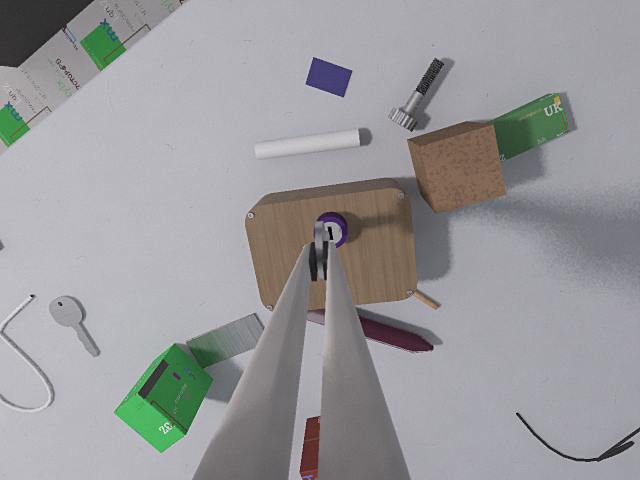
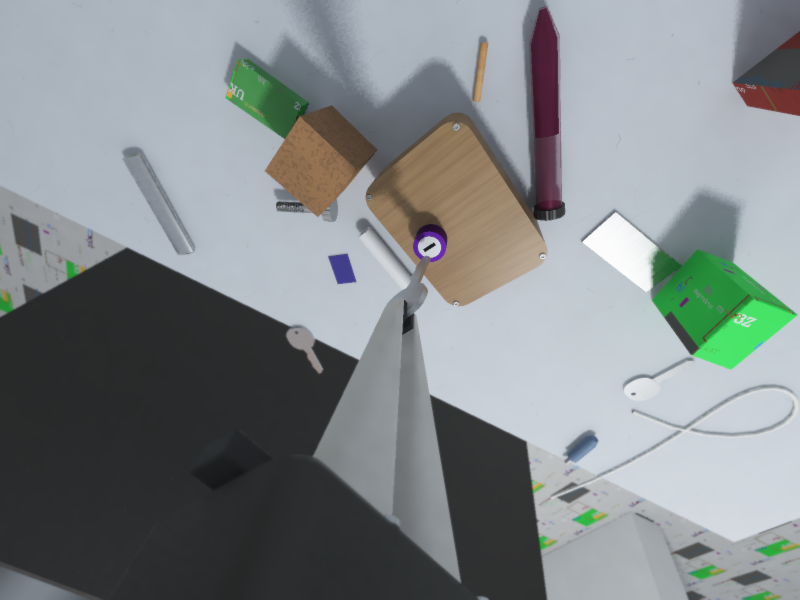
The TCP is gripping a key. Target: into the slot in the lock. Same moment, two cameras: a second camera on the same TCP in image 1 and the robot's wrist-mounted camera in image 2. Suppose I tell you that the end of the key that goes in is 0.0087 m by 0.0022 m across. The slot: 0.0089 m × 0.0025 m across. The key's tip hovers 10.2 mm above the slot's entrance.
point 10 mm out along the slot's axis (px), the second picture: [427, 254]
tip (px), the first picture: [327, 234]
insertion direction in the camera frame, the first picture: [0.07, -0.31, 0.95]
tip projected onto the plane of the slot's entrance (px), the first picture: [328, 229]
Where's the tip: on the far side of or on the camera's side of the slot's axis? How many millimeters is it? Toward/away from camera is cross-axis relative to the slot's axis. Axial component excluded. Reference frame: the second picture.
far side, 2.7 mm
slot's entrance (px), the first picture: [330, 233]
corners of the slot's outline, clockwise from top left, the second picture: [422, 249], [433, 242], [436, 245], [425, 252]
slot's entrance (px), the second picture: [429, 247]
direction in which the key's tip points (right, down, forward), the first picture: [0.07, -0.17, 0.98]
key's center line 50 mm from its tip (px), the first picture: [321, 250]
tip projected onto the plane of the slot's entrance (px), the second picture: [427, 250]
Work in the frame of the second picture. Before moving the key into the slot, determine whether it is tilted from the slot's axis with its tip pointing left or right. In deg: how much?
right, 5.9°
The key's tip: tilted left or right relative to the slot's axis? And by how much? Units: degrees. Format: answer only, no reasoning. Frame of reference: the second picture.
right, 5.9°
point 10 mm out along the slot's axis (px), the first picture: [329, 238]
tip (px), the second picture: [425, 257]
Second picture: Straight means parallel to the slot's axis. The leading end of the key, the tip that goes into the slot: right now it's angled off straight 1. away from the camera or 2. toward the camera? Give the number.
2
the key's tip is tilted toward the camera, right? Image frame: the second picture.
yes
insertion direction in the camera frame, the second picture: [0.17, -0.54, 0.82]
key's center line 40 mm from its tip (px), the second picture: [408, 295]
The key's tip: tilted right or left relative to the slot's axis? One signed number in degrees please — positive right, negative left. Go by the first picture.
1.6
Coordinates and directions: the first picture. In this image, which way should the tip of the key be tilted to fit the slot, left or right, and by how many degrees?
Left, 1.6 degrees
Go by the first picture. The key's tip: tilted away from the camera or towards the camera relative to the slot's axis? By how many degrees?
away, 8.1°
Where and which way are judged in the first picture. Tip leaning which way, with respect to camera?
Away from the camera.
